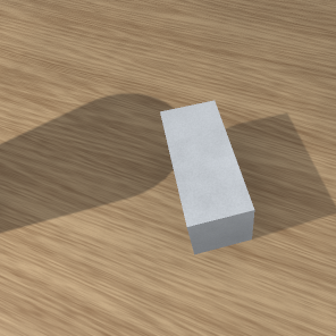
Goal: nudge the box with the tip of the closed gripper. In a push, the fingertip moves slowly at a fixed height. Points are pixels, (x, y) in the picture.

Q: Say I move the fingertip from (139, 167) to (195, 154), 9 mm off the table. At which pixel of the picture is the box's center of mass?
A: (204, 174)

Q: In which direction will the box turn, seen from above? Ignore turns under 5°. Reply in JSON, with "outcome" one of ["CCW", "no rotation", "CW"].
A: {"outcome": "CW"}
